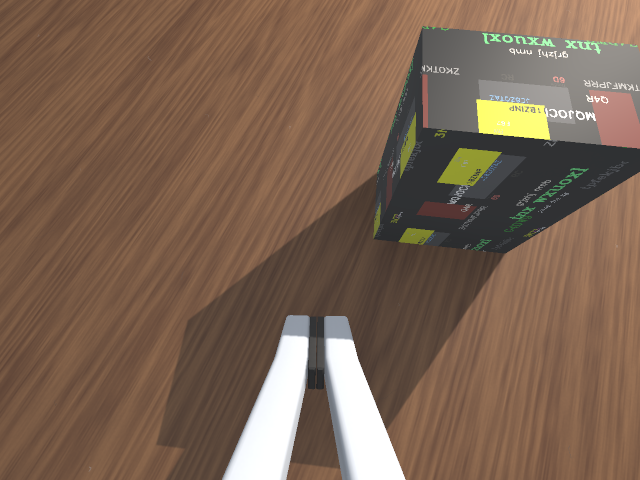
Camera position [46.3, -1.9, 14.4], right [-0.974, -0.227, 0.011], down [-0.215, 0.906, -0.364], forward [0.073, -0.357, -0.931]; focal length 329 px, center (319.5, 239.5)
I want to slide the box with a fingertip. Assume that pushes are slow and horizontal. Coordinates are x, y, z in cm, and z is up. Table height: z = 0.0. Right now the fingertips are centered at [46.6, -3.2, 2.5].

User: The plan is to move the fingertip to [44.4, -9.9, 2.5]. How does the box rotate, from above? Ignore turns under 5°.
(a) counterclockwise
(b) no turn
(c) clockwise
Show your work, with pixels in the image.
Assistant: The push goes from [316, 326] to [403, 179].
In the image, it goes mostly up.
The center of mass is at [473, 165]. Projected to the push's height, it's at [459, 183].
The push's line passes left of the center of mass.
Pushing up, left of the center of mass, turns it clockwise.
Answer: c
